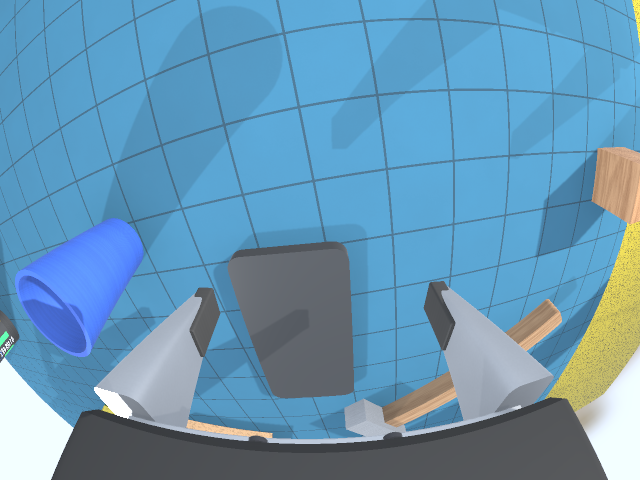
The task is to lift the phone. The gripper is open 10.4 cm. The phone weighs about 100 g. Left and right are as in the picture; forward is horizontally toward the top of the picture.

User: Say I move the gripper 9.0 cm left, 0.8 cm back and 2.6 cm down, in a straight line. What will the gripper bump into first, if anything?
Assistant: The cup

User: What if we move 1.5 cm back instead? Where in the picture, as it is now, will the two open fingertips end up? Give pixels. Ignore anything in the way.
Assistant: (222, 322) and (419, 317)

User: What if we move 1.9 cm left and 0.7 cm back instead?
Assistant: (188, 310) and (388, 308)
